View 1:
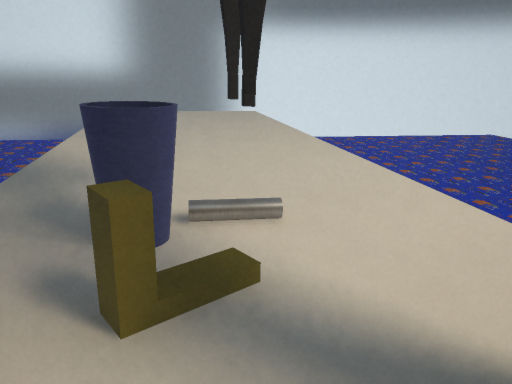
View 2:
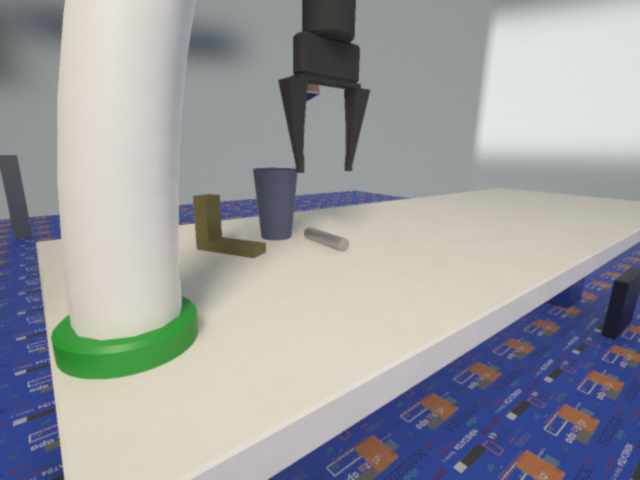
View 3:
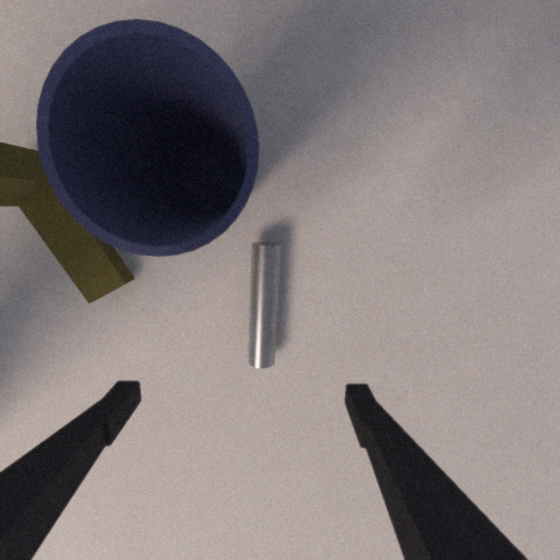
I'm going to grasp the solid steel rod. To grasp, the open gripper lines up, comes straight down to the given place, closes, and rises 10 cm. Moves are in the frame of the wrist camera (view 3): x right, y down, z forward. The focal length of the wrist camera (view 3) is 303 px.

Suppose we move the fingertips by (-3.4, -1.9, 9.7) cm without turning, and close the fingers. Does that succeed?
No.

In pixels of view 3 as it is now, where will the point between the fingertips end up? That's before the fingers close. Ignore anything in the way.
(212, 313)

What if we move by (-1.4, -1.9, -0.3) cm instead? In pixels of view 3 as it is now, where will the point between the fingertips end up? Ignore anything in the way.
(205, 341)

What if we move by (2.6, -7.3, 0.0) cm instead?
(314, 197)

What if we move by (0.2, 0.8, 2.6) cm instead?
(253, 388)

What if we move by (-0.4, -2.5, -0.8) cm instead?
(230, 328)

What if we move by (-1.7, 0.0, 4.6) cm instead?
(222, 359)

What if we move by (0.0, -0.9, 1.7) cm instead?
(248, 355)
